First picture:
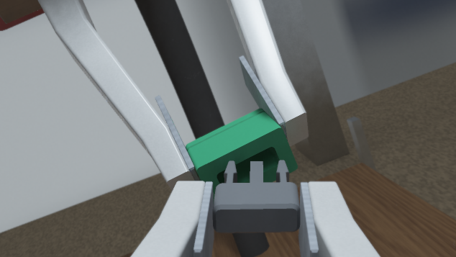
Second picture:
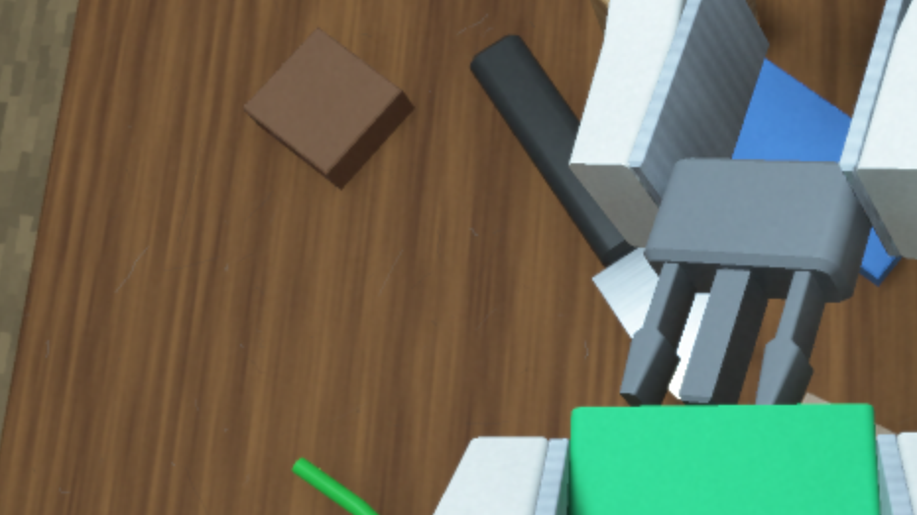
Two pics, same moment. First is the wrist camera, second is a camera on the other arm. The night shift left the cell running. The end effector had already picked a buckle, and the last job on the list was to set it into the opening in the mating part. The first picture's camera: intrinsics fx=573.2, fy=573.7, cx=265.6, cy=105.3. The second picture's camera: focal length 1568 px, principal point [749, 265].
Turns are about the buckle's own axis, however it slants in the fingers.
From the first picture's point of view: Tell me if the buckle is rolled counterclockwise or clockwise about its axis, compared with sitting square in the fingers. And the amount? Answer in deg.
Counterclockwise, 1.3°
